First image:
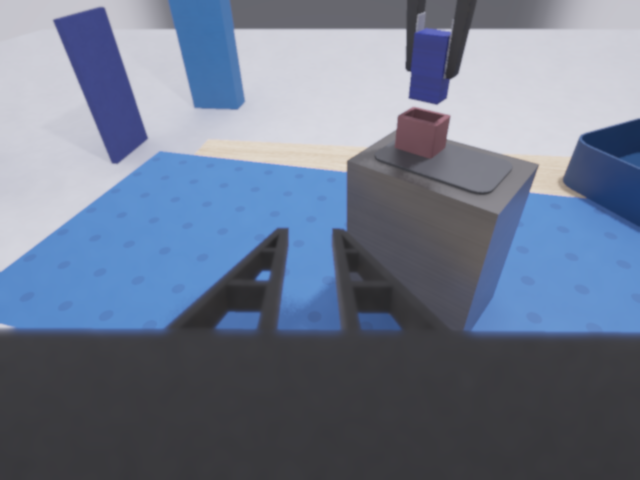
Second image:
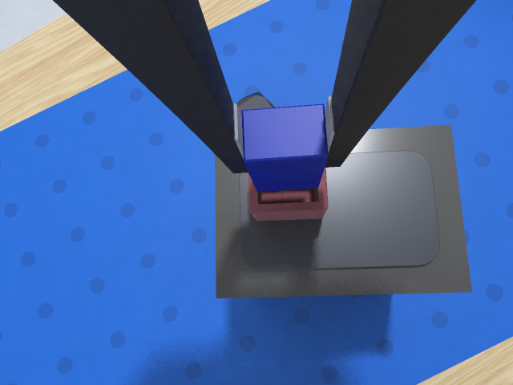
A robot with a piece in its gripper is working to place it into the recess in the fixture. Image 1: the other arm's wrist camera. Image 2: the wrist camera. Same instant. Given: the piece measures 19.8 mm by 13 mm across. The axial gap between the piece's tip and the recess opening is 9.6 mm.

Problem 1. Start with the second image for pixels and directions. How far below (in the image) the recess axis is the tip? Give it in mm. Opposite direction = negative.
-1.9

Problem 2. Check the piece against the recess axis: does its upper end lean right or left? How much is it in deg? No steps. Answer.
0°

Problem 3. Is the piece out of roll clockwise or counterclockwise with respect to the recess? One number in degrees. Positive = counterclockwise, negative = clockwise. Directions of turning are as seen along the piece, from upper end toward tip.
1
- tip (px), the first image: (427, 99)
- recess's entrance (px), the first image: (424, 115)
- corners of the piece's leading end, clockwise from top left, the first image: (408, 99), (418, 93), (446, 99), (437, 105)
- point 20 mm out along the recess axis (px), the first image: (428, 82)
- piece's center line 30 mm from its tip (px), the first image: (434, 46)
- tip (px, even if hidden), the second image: (286, 171)
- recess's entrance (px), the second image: (287, 182)
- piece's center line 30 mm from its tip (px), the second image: (284, 142)
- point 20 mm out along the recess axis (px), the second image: (286, 168)
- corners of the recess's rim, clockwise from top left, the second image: (256, 164), (316, 161), (318, 201), (257, 204)
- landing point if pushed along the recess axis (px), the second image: (286, 177)
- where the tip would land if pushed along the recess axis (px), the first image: (425, 114)

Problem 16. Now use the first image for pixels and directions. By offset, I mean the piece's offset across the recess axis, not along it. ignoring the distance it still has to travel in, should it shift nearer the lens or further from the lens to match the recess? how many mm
nearer the lens, 1.7 mm

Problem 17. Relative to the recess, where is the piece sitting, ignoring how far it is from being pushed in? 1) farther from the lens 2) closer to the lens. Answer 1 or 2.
1
